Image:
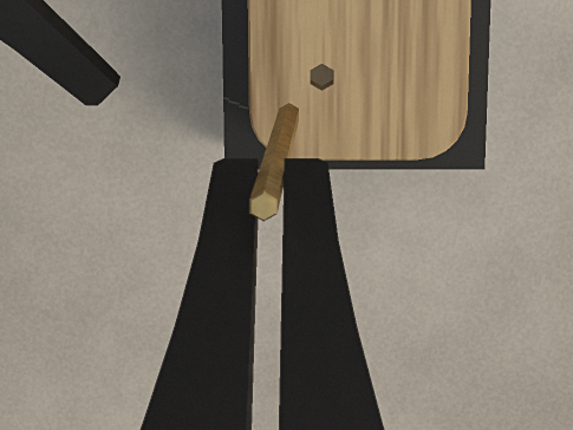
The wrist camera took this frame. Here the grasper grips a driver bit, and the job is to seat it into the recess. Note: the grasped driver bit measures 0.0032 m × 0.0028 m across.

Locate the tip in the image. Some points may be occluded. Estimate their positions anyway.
x=289, y=113
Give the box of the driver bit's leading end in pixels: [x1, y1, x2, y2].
[279, 103, 299, 124]
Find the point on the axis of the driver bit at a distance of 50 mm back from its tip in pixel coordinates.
x=264, y=202
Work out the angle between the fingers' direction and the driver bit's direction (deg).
34 degrees
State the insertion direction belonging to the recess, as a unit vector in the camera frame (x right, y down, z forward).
[0.00, -0.26, 0.97]
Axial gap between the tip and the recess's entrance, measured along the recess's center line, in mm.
Can't tell exactly from nearly end-on: roughly 1 to 21 mm. A look from the side would help.
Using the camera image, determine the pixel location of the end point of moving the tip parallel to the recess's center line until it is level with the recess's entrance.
x=290, y=100
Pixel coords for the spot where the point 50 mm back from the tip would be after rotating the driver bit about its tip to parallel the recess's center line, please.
x=282, y=208
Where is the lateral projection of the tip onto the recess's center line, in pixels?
x=322, y=89
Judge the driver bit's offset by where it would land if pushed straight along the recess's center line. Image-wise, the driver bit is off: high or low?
Low
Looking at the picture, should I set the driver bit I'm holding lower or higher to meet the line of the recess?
higher
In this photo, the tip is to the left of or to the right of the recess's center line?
Left
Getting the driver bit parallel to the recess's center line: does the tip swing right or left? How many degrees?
Left, 2 degrees
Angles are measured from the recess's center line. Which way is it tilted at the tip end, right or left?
right
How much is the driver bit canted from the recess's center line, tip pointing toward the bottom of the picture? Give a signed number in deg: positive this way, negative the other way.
1
